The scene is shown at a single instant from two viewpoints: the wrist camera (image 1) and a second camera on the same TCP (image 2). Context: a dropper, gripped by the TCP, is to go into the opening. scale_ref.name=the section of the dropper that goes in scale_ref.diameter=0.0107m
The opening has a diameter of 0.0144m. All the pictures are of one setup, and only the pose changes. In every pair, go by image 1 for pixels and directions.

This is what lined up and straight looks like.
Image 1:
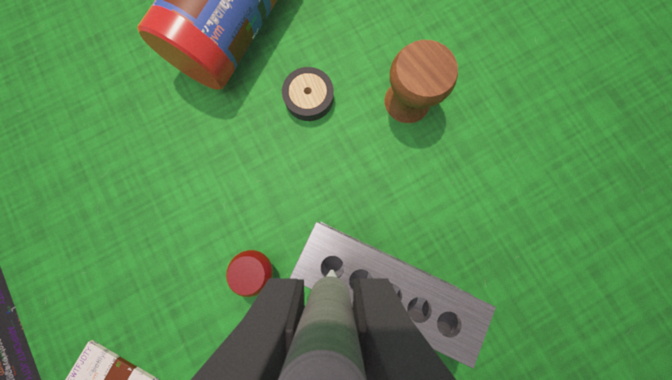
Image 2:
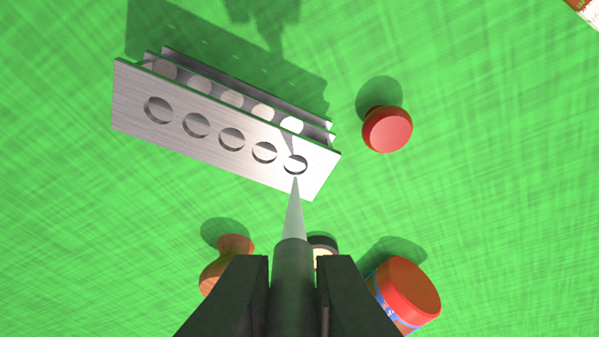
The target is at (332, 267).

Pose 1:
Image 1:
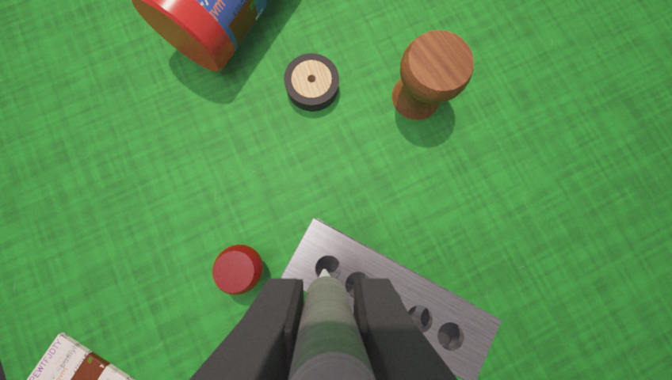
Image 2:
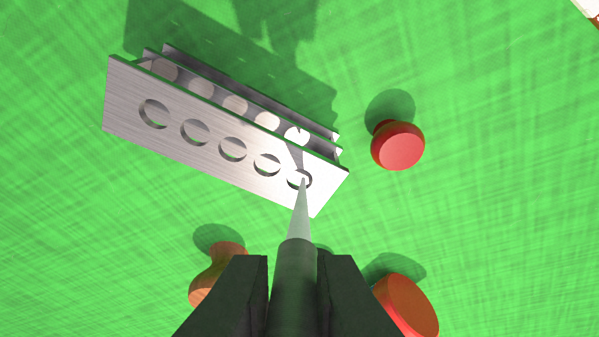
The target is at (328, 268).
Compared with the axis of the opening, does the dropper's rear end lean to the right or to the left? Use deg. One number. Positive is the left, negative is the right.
-2
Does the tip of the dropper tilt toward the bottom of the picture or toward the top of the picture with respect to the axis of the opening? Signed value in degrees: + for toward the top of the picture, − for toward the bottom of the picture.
0
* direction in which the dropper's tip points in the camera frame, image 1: [-0.06, 0.12, 0.99]

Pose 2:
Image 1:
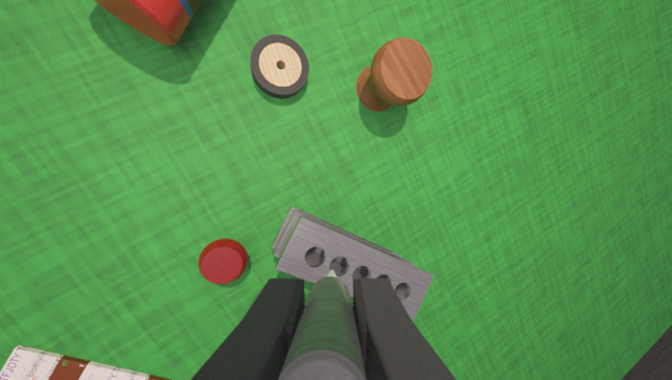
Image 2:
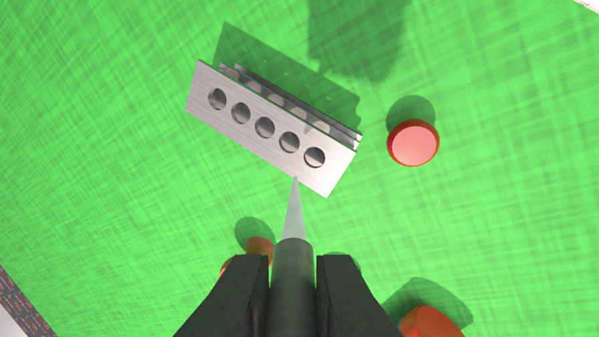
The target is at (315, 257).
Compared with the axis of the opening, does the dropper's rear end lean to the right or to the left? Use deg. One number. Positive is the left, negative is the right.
17
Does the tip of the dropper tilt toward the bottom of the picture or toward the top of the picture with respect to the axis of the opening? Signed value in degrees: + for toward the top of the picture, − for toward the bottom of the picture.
-13
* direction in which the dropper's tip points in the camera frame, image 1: [0.00, 0.13, 0.99]

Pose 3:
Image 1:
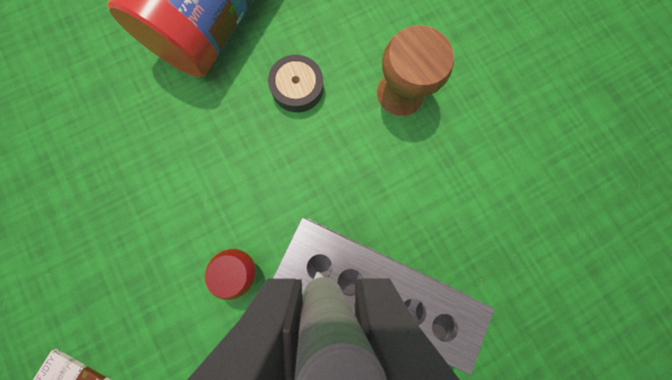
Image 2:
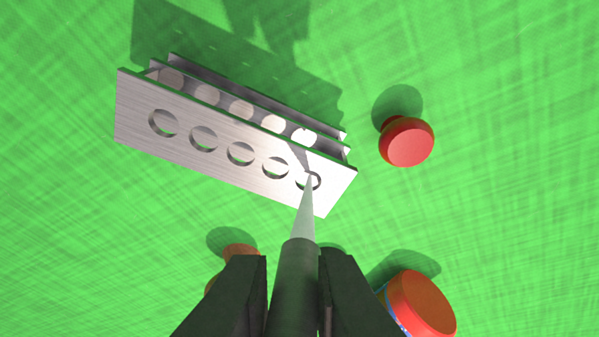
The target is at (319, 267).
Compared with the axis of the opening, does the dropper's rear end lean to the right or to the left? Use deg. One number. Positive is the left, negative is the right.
-5
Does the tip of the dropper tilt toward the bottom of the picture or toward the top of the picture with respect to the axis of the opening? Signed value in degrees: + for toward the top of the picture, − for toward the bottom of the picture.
-1
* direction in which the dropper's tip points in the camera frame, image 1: [-0.11, 0.15, 0.98]

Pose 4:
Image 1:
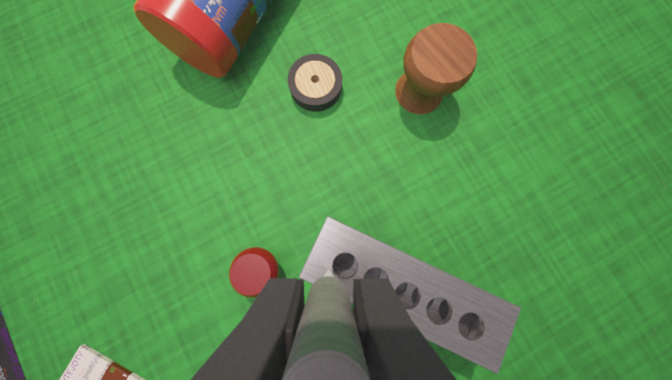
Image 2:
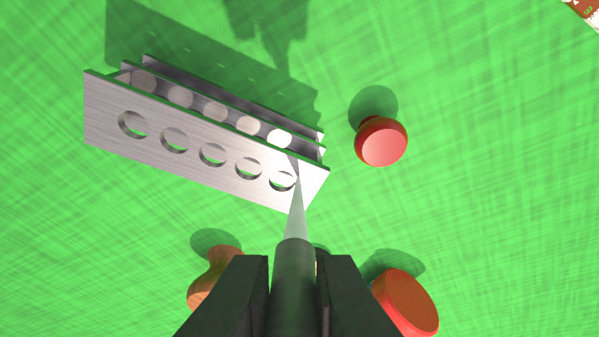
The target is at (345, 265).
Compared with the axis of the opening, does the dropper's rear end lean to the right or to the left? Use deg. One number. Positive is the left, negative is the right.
-1
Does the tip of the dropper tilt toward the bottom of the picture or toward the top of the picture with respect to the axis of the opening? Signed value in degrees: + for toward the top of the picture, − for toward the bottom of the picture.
0
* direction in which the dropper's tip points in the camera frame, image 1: [-0.02, 0.13, 0.99]

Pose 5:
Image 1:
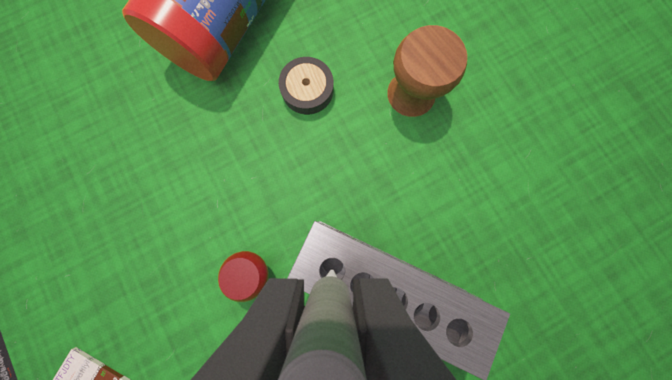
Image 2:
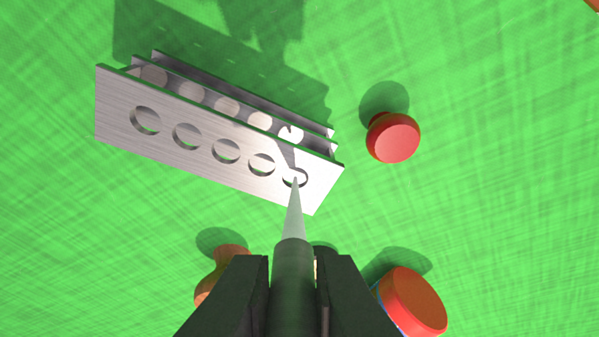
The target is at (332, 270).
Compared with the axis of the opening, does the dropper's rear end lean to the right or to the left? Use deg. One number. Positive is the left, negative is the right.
0
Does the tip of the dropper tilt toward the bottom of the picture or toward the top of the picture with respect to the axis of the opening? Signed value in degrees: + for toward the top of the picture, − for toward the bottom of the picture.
0
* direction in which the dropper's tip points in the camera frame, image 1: [0.00, 0.13, 0.99]
